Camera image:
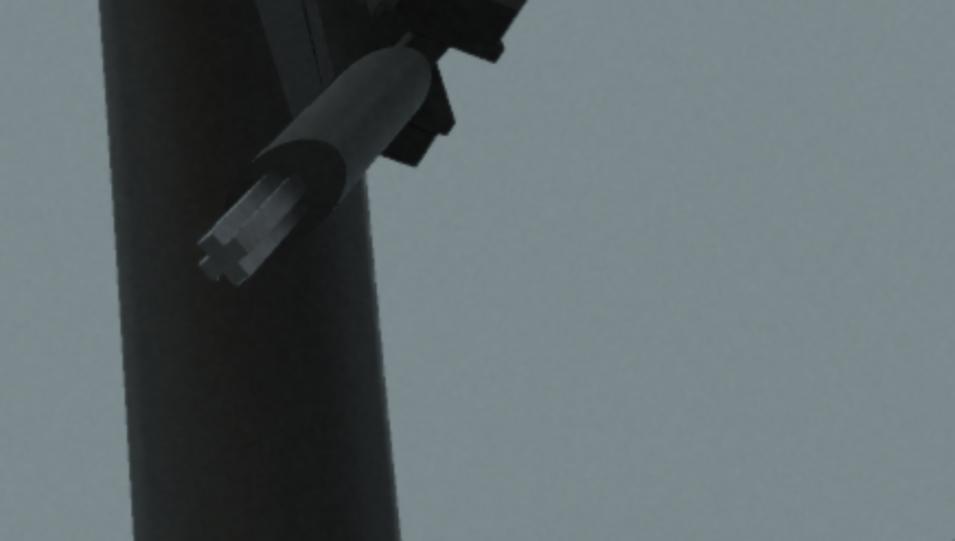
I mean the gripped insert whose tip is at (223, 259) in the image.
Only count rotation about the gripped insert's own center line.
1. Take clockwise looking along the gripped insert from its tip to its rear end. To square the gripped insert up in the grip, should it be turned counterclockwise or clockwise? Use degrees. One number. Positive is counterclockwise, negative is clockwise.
17
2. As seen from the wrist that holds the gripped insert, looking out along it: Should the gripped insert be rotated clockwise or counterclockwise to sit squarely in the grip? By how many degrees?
Clockwise, 17°
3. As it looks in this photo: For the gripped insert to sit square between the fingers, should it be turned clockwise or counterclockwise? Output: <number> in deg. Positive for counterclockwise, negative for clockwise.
17
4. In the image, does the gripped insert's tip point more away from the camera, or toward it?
Toward
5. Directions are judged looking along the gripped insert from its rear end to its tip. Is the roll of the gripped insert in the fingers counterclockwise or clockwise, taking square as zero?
Counterclockwise
